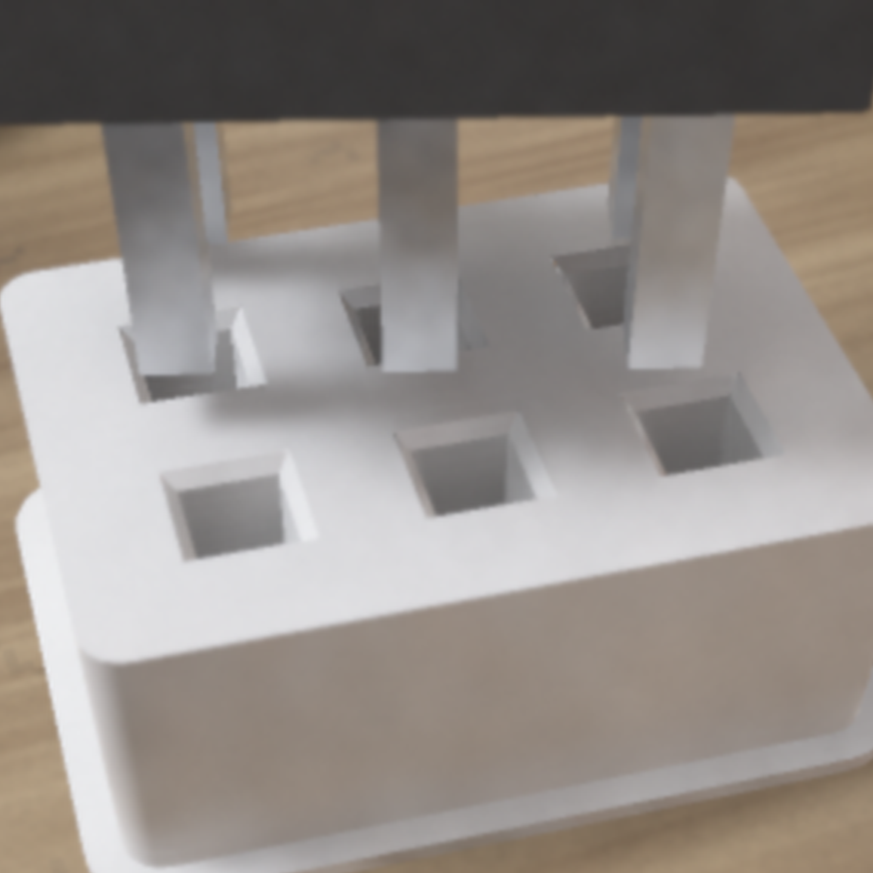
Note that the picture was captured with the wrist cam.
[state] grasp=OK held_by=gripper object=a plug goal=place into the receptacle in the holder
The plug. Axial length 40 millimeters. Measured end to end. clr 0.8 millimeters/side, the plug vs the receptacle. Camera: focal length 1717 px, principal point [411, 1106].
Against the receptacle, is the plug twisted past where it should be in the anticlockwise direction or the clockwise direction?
clockwise

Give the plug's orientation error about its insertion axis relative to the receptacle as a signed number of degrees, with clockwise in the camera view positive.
15°

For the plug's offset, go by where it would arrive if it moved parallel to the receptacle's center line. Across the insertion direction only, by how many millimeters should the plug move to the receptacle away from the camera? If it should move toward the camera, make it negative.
-5 mm

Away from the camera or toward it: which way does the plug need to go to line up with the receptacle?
toward
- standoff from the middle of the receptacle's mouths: 3 mm
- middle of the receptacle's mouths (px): [442, 388]
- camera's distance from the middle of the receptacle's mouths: 9.6 cm
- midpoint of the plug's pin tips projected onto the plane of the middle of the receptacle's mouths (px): [419, 330]
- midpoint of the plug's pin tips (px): [419, 284]
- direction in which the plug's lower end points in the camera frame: [0.01, 0.57, 0.82]

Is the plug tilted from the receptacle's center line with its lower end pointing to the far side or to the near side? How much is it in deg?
near side, 4°

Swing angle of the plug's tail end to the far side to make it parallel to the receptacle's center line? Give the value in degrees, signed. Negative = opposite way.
-4
